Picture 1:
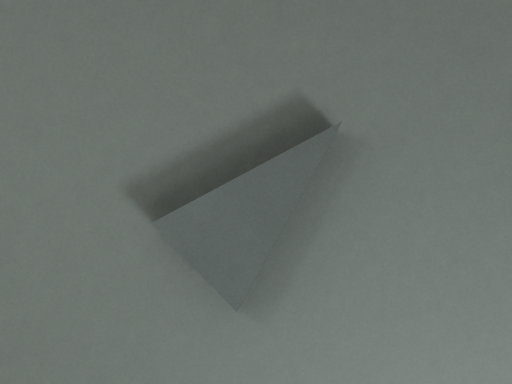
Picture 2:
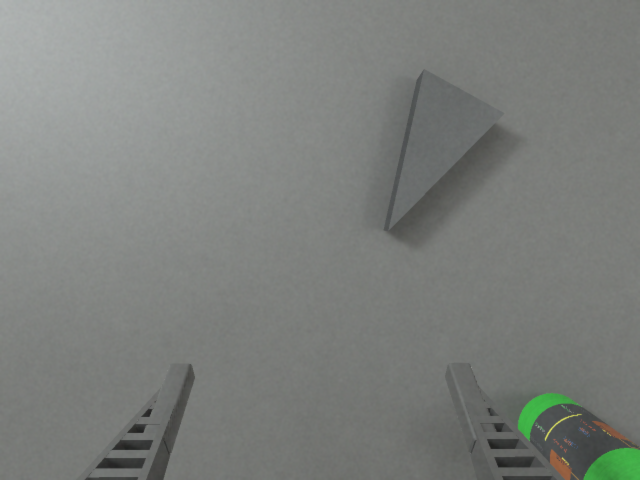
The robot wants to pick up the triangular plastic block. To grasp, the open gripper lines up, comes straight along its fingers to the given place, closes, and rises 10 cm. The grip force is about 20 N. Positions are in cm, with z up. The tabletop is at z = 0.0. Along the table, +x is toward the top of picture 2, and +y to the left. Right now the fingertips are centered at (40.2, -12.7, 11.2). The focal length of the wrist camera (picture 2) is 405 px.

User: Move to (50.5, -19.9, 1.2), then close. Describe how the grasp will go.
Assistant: It's held firmly, and lifts cleanly.

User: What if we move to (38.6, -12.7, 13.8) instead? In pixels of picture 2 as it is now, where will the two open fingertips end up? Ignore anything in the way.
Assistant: (168, 453) and (471, 452)

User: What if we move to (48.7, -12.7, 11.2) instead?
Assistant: (190, 140) and (449, 140)

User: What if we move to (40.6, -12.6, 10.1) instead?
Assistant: (199, 352) and (434, 351)

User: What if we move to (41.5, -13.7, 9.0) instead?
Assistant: (232, 321) and (453, 321)

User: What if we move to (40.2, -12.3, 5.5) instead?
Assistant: (220, 330) and (403, 329)

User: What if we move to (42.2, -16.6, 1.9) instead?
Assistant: (307, 281) and (463, 281)

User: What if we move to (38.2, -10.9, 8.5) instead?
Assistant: (173, 393) and (386, 393)

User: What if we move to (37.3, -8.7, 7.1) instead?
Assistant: (138, 399) and (335, 398)
